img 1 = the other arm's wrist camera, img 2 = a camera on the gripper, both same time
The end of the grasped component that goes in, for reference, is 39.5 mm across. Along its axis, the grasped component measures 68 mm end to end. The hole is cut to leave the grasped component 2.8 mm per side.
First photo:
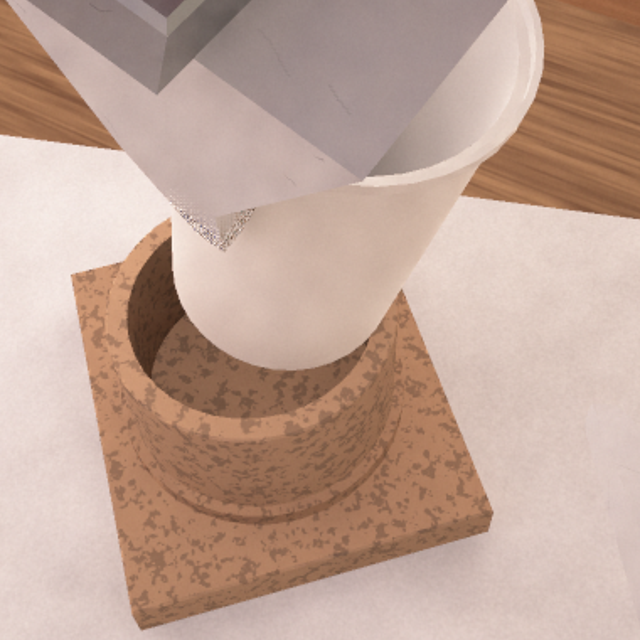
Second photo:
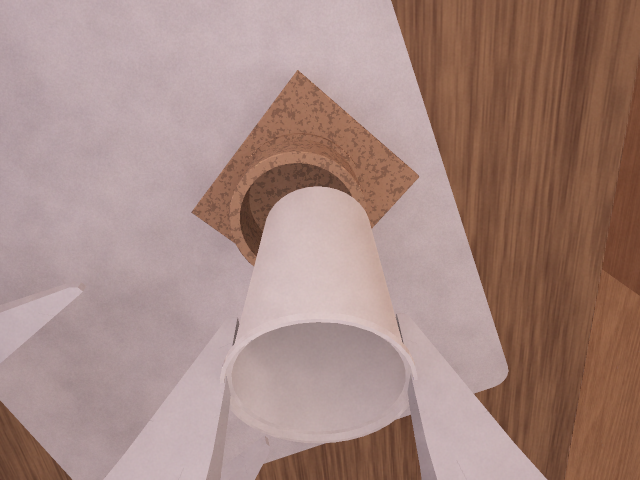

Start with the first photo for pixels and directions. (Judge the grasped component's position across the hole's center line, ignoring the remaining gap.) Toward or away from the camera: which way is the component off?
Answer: Away from the camera
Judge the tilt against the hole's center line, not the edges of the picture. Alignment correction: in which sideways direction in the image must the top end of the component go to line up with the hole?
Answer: Left
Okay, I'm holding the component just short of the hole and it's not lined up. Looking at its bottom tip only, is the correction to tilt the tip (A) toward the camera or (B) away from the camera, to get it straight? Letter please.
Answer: A
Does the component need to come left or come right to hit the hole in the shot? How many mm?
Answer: Left, 7 mm
